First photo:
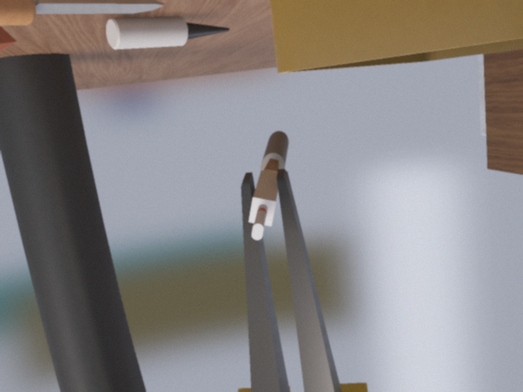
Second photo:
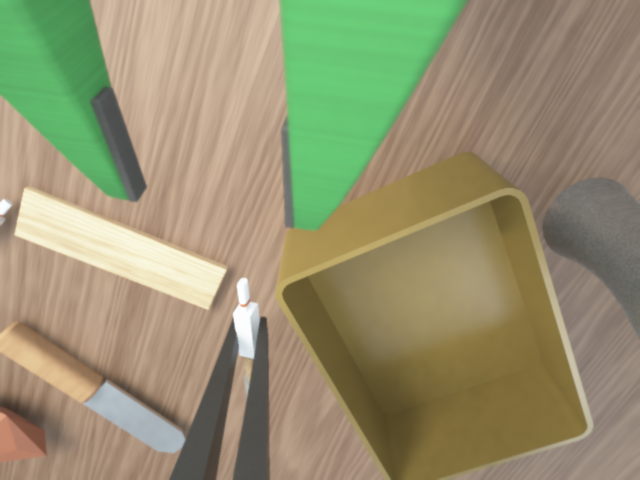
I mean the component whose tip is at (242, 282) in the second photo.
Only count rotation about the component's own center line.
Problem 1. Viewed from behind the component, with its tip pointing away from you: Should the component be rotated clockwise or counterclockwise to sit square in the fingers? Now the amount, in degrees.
17° clockwise
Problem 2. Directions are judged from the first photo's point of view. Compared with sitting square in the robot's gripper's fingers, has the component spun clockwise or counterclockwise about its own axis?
clockwise
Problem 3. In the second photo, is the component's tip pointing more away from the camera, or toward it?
toward
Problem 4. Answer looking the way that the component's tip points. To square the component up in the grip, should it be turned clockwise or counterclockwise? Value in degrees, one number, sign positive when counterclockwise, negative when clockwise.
-17
